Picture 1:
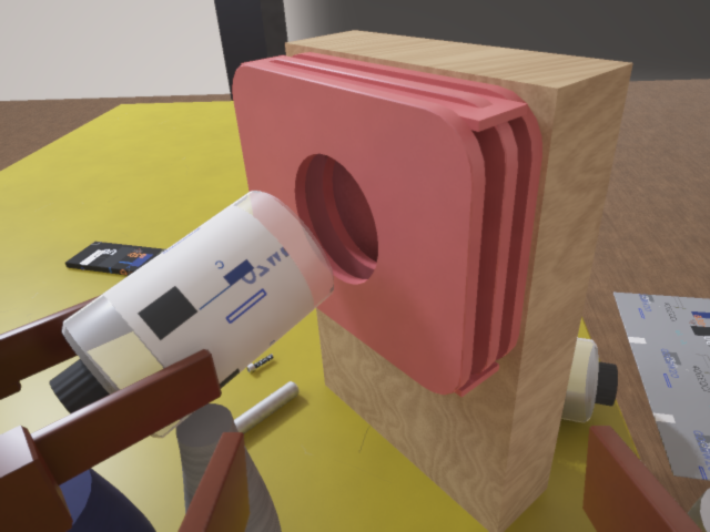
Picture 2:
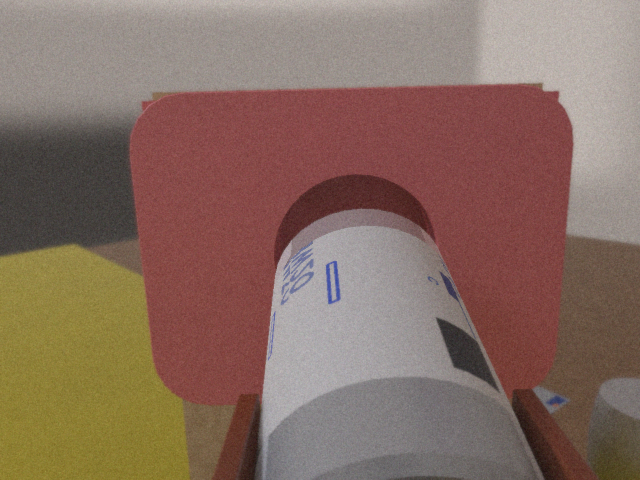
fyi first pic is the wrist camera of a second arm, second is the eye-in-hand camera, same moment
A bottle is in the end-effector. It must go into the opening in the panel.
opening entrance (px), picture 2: [356, 256]
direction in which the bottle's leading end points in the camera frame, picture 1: [0.71, -0.59, 0.38]
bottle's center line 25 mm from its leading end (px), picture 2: [368, 338]
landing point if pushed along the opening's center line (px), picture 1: [333, 225]
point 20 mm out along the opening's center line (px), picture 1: [290, 238]
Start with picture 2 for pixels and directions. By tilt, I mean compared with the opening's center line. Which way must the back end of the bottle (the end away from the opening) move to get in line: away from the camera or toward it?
Toward it
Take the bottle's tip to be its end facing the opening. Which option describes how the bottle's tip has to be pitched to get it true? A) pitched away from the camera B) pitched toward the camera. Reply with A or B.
A
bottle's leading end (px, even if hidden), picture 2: [359, 281]
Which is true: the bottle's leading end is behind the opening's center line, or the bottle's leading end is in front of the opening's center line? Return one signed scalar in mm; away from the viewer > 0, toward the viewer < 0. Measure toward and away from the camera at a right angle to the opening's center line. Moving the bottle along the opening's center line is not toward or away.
2.1
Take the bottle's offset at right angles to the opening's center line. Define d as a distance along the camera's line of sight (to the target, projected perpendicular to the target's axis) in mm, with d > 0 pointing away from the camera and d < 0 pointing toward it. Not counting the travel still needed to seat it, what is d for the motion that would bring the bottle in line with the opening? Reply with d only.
-2.1
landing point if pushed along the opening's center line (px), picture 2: [356, 263]
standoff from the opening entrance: 19.2 mm
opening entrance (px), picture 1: [333, 221]
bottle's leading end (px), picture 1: [292, 242]
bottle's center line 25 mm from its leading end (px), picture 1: [240, 283]
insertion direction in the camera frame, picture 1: [0.78, -0.36, 0.52]
